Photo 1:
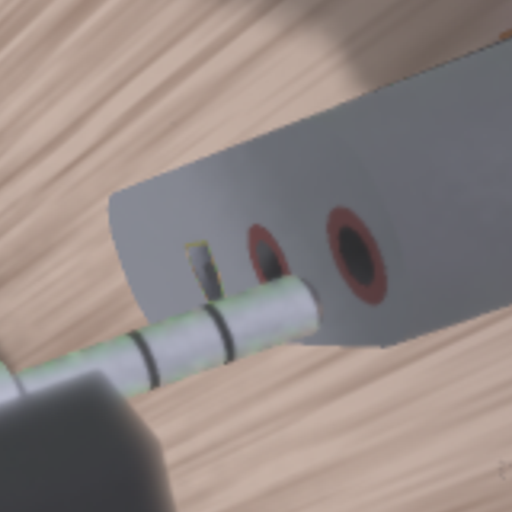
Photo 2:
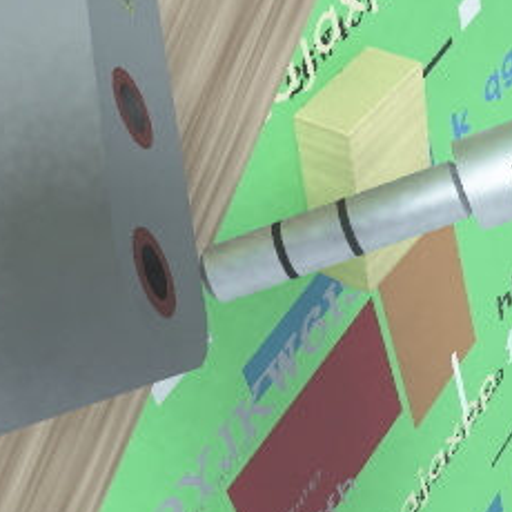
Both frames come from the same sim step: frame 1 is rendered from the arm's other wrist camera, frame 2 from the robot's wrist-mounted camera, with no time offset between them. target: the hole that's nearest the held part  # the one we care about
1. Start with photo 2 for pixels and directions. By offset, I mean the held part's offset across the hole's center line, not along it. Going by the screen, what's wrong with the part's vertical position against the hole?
It's low
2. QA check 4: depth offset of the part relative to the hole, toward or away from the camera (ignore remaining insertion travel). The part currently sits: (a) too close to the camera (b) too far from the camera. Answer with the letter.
a
